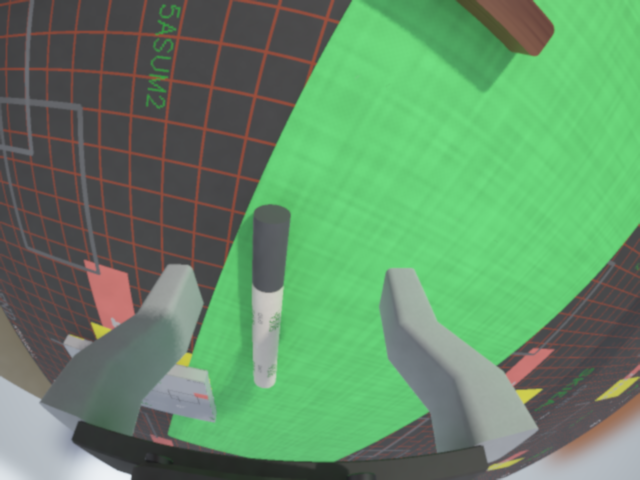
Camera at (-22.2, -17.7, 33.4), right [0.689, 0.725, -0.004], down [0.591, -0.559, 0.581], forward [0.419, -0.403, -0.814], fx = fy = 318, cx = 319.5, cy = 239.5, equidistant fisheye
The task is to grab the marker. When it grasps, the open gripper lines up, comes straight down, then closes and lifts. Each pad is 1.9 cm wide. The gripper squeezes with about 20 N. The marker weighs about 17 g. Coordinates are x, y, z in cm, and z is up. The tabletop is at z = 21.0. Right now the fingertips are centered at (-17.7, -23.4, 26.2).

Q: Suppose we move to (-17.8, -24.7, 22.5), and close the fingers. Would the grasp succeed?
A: No

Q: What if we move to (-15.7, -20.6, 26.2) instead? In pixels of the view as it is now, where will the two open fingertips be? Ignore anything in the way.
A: (299, 277) and (481, 276)

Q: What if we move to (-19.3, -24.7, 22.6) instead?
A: (178, 222) and (320, 222)

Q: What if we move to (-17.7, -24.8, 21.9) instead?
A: (210, 236) and (344, 238)

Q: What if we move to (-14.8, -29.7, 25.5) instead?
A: (189, 365) and (309, 373)

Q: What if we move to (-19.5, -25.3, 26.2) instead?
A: (134, 281) and (301, 289)

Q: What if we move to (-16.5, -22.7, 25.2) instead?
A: (244, 275) and (414, 276)
